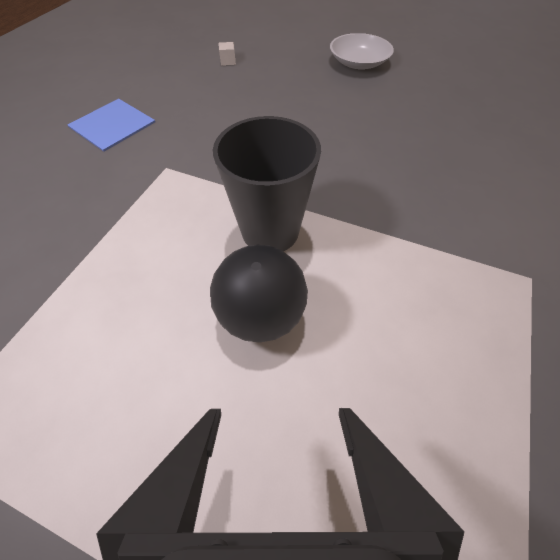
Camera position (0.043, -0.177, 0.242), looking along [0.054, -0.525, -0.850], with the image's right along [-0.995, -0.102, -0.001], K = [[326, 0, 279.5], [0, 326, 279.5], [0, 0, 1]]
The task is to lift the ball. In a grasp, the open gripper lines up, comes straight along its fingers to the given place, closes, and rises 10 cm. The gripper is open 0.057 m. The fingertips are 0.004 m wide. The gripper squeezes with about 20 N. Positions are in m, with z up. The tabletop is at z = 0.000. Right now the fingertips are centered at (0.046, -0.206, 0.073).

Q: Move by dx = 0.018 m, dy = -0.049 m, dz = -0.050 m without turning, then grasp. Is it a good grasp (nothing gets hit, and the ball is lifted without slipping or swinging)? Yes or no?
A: No
